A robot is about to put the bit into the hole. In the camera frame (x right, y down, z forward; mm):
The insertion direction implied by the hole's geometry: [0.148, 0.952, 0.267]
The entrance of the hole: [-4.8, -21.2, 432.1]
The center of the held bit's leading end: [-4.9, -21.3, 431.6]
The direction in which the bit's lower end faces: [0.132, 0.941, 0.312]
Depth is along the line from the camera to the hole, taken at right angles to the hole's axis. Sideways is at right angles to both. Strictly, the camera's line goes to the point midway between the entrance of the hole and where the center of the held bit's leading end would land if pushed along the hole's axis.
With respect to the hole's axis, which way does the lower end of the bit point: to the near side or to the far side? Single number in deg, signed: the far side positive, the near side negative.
3

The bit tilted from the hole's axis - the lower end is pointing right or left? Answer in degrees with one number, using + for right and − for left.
-1

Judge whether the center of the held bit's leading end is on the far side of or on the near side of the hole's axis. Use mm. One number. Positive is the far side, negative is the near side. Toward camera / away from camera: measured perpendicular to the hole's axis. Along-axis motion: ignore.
-0.5
